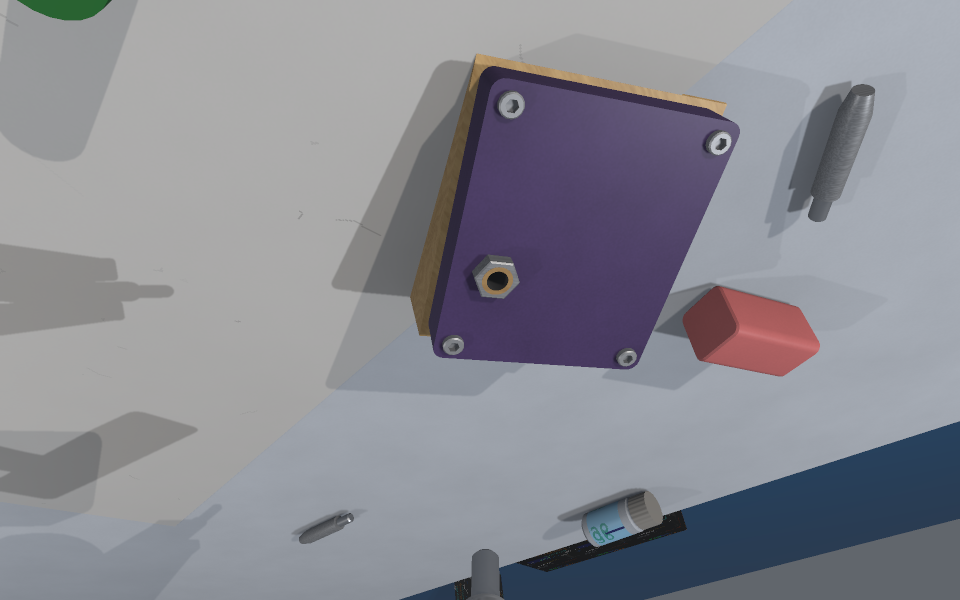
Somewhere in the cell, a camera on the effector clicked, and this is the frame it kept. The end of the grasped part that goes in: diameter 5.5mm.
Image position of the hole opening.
[497, 281]
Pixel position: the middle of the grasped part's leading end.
[485, 554]
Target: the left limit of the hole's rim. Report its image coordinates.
[486, 284]
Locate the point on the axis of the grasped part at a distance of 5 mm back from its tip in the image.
[485, 577]
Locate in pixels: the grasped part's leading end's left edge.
[476, 556]
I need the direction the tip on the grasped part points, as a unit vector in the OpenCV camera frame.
[0.01, -0.52, 0.85]
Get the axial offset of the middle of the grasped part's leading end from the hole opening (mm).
62.0 mm
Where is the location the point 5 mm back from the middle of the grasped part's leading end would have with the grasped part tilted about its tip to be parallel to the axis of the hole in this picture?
[490, 577]
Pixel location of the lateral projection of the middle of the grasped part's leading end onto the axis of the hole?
[566, 454]
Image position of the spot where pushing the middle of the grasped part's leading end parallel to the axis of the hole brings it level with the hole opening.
[445, 364]
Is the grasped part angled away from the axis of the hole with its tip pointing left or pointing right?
right
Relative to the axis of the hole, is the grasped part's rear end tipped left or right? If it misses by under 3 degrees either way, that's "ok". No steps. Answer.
left
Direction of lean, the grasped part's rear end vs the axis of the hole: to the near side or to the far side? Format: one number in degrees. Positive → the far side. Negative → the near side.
-4
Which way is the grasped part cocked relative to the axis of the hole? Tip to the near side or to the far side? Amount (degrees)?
far side, 4 degrees
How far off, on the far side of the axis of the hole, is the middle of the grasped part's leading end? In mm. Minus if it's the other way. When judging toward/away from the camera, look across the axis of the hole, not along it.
22.6
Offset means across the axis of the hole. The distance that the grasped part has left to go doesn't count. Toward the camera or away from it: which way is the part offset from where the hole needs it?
Away
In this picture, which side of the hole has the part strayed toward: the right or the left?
It has strayed toward the left.
